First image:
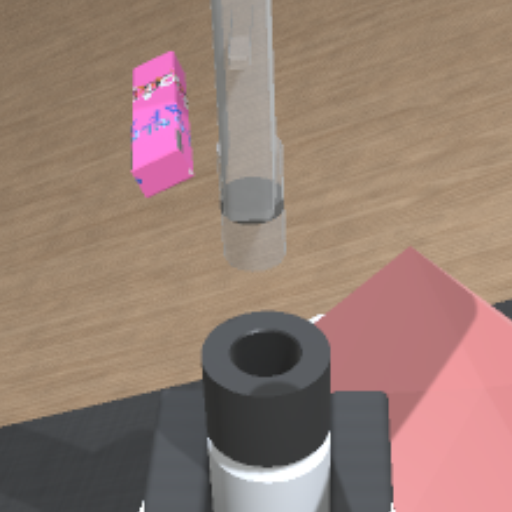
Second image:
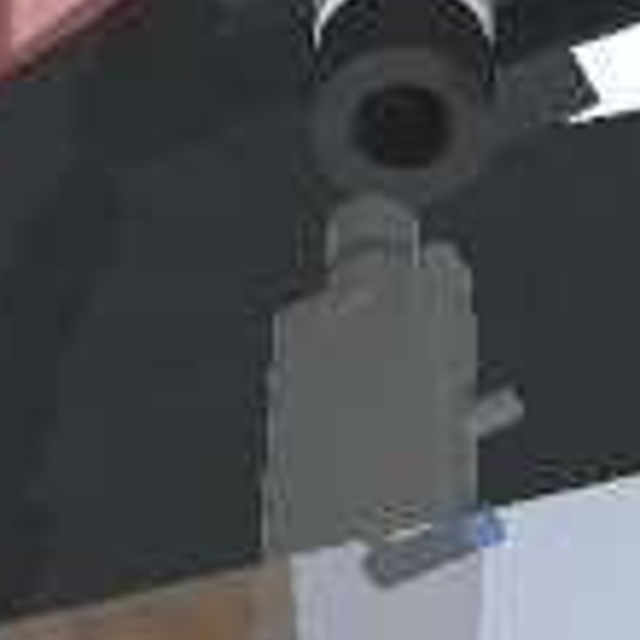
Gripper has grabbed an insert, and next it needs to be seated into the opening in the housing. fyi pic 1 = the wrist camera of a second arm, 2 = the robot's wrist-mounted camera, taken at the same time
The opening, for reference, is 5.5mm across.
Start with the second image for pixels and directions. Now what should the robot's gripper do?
Shift the insert 0.2 cm right and 0.2 cm closer to the camera. Then push it straight in.
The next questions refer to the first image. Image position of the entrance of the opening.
(265, 352)
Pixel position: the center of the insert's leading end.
(254, 253)
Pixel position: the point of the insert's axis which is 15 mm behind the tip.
(246, 86)
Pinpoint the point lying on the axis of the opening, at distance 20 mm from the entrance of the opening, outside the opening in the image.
(258, 142)
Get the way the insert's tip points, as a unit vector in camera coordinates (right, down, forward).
[0.01, 0.86, 0.52]
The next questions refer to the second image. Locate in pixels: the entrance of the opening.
(403, 127)
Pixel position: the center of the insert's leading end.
(374, 230)
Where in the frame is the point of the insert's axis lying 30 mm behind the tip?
(368, 574)
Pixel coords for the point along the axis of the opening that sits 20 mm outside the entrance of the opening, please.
(401, 324)
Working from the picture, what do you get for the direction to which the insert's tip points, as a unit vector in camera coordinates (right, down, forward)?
[-0.02, -0.59, 0.80]
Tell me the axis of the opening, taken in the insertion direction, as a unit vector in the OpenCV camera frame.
[-0.02, -0.58, 0.81]
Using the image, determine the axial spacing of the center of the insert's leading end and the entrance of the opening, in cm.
0.8 cm
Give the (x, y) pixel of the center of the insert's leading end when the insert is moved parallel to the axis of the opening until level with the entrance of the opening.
(375, 152)
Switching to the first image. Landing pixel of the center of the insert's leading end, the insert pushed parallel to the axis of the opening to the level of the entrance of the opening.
(258, 335)
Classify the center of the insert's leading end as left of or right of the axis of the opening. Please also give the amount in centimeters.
Left, 0.1 cm
